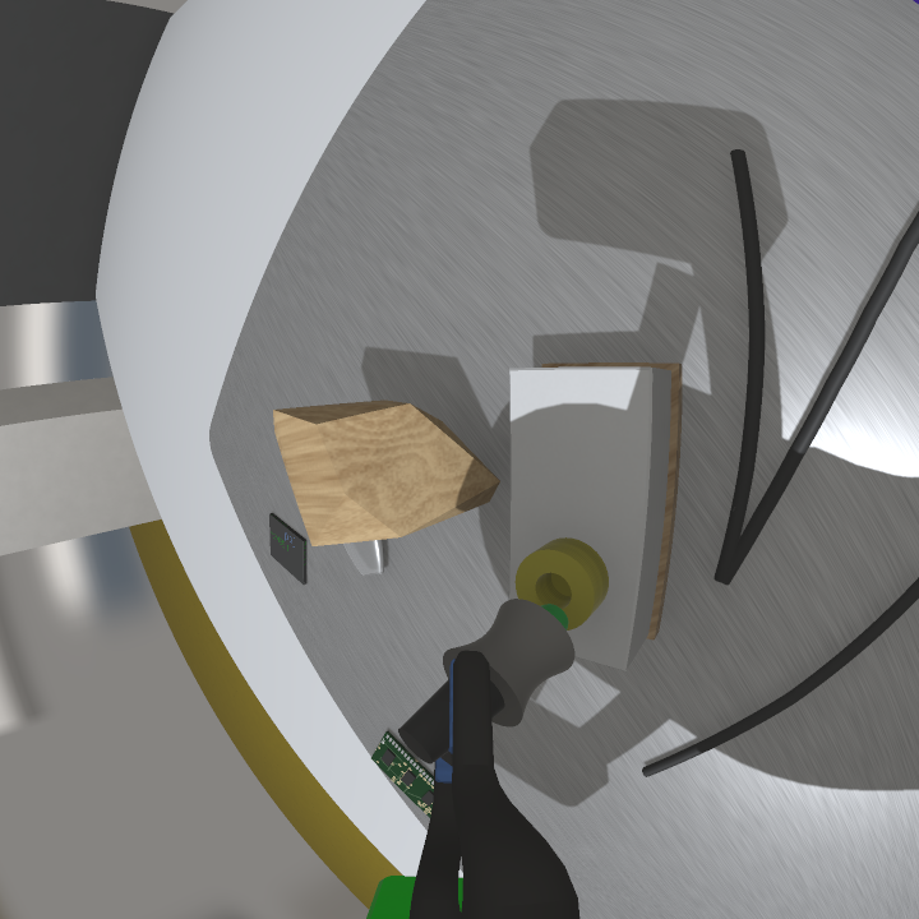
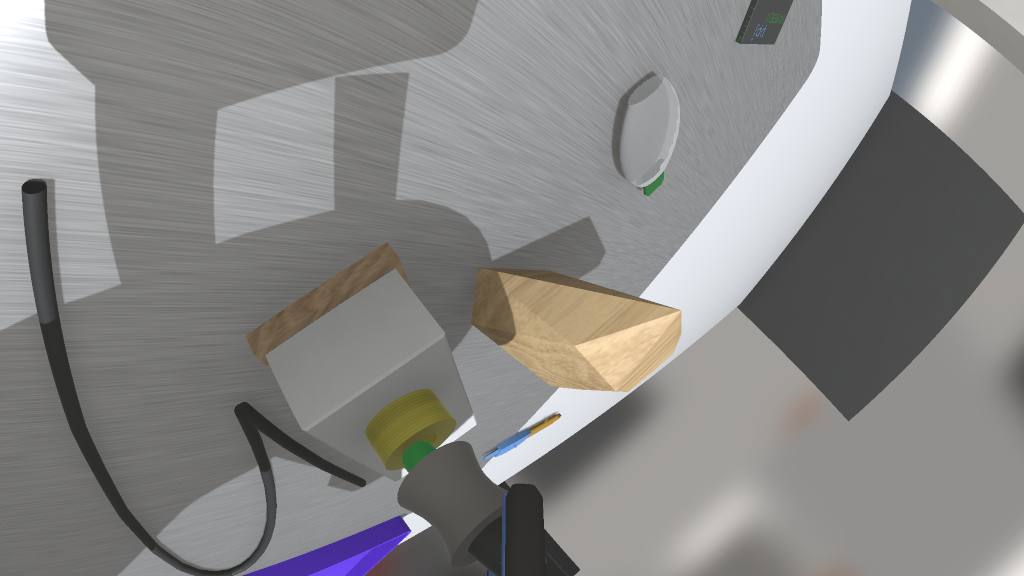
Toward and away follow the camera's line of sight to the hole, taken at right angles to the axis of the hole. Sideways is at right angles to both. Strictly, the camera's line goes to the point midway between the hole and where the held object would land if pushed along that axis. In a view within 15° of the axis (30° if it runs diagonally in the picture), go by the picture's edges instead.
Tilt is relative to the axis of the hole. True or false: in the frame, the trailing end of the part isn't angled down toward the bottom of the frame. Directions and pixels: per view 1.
False
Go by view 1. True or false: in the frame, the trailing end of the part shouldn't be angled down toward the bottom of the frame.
True
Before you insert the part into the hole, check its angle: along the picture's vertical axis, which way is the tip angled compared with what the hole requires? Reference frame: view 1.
Up
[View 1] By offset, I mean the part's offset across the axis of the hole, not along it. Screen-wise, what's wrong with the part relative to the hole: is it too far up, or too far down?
It's too far down on the screen.
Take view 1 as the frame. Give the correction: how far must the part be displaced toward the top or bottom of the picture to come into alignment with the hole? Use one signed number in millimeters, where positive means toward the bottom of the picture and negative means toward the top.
-3.9 mm
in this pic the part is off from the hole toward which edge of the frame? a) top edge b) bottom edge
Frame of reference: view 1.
b
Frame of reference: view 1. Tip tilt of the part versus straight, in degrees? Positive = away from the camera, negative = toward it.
-14°
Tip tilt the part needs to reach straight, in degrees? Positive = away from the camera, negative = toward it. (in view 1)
+14°
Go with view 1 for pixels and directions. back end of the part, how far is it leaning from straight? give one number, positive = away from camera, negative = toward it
+14°
